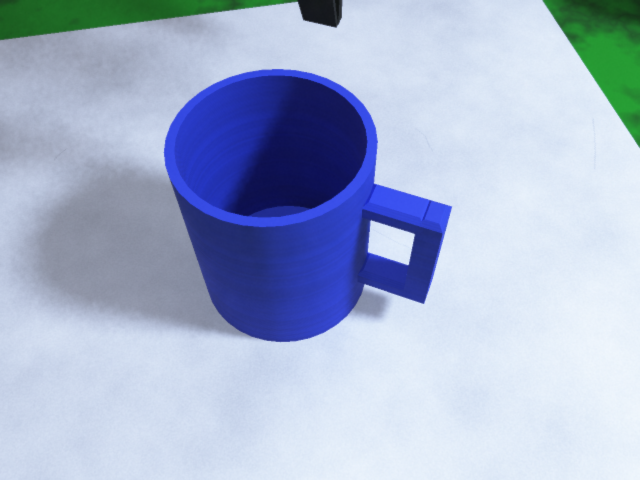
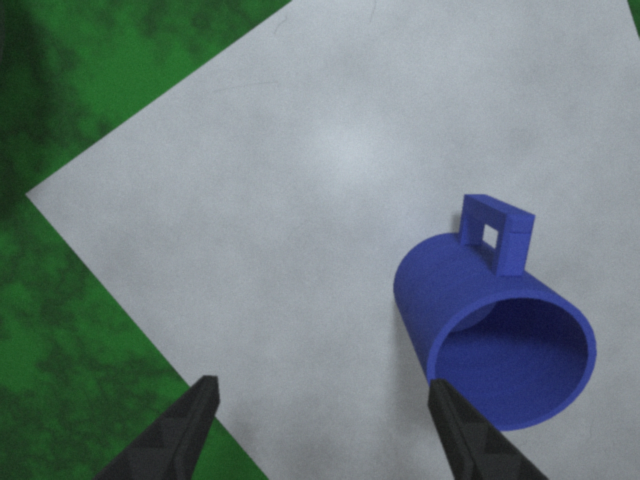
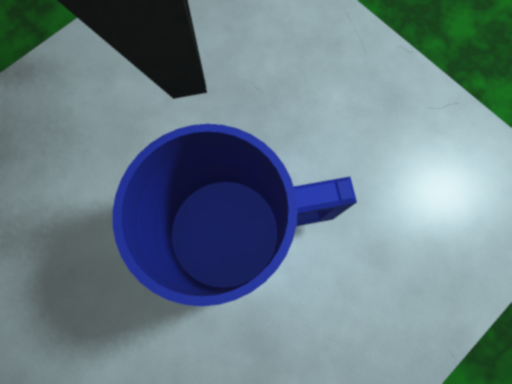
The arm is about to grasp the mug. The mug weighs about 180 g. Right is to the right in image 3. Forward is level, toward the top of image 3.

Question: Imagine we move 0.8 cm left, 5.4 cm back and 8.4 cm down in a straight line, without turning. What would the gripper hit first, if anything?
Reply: The mug
